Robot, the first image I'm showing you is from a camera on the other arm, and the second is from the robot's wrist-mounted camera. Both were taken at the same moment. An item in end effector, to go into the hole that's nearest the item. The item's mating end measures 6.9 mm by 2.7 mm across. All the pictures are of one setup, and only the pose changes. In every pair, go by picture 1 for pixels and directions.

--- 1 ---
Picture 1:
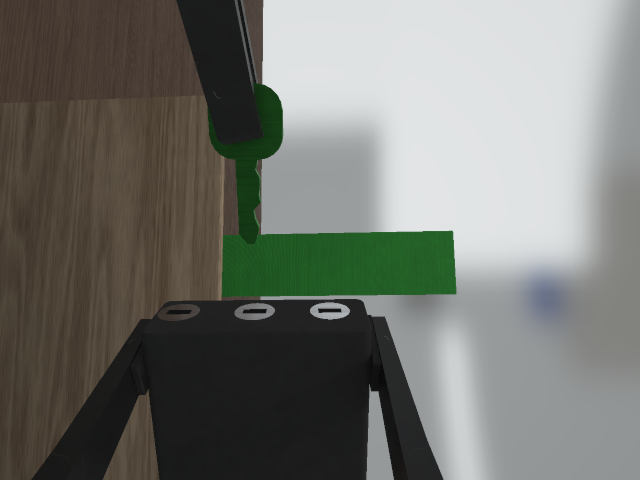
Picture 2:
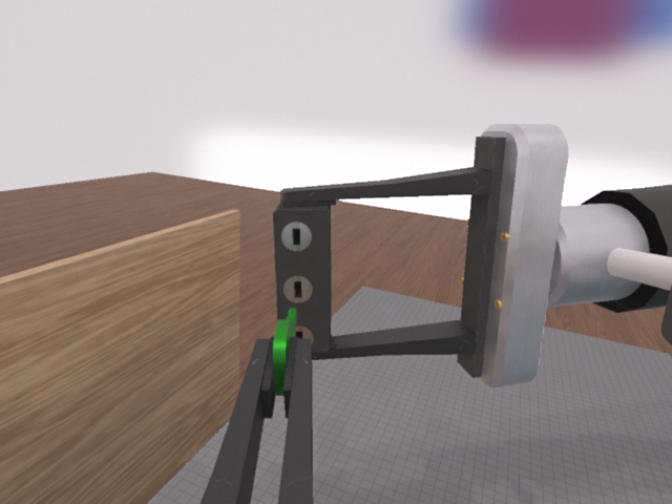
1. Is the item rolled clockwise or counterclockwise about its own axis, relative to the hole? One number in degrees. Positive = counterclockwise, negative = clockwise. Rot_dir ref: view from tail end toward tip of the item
0

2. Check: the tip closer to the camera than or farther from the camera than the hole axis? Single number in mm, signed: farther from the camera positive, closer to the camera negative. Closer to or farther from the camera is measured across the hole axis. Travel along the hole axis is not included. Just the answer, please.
0.0

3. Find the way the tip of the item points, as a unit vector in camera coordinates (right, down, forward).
[0.00, 0.97, 0.26]

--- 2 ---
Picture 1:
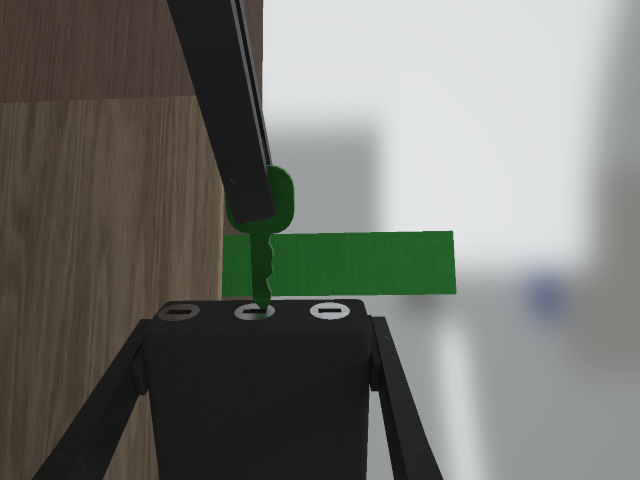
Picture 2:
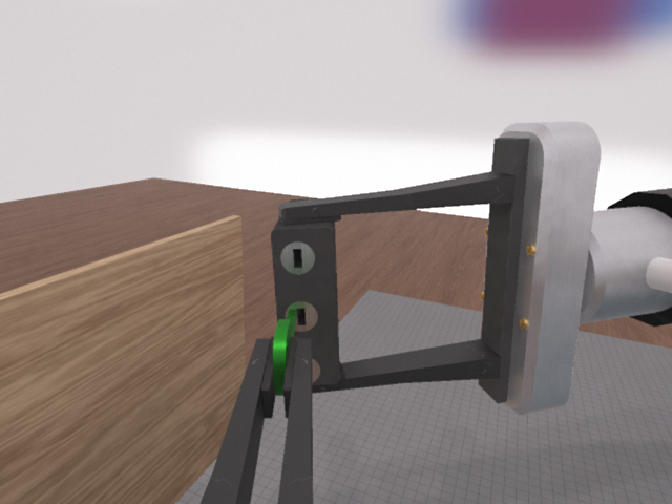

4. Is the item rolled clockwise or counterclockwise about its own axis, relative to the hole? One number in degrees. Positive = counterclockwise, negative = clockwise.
-2

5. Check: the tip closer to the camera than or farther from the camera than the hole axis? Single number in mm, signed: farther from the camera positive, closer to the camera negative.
2.6

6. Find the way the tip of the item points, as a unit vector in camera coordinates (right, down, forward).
[0.00, 0.97, 0.26]
